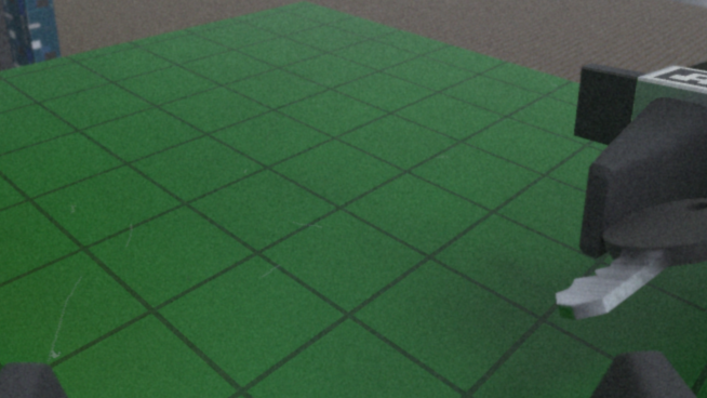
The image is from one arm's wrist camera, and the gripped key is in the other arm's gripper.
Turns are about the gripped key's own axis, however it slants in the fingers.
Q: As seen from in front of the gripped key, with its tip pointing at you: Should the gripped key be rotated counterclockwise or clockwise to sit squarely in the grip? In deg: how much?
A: Clockwise, 22.7 degrees
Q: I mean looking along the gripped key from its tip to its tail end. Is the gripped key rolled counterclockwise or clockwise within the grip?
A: Counterclockwise
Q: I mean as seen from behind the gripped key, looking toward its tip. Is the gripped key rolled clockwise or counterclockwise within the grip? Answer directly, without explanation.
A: Clockwise
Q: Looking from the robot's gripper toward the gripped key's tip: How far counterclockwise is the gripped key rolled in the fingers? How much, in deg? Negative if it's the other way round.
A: -22.7
